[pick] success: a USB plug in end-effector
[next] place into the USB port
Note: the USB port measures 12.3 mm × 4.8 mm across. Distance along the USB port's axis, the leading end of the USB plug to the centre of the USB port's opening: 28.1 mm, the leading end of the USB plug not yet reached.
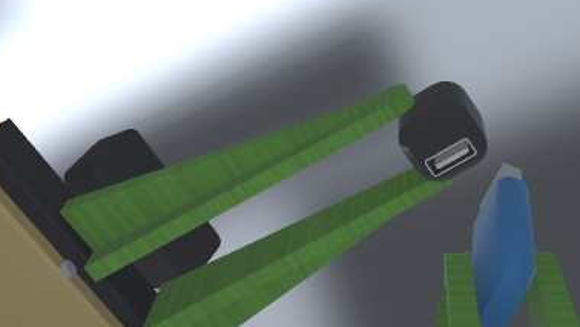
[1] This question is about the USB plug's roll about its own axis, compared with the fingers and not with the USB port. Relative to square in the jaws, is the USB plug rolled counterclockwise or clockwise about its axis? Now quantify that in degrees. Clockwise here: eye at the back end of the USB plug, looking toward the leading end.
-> Clockwise, 25°
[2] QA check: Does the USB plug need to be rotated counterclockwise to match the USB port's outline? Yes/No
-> No
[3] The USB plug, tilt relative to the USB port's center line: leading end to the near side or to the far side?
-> Far side
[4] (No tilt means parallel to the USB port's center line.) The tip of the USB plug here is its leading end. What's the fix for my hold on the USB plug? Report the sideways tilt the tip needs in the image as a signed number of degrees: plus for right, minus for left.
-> -4°
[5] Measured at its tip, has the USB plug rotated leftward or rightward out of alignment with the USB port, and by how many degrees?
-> Rightward, 4°
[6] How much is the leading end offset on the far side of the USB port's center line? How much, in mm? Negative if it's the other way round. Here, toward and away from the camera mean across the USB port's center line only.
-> -5
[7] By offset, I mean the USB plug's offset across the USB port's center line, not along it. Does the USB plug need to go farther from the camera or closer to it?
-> Farther from the camera, by 5 mm.
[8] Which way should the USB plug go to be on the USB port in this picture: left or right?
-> left
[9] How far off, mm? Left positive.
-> -11 mm
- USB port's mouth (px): [450, 157]
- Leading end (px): [500, 187]
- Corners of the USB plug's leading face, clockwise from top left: [503, 161], [521, 170], [497, 213], [479, 205]
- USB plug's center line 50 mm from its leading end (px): [502, 298]
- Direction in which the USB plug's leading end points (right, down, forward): [0.10, -0.28, 0.95]
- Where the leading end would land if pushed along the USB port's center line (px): [488, 133]
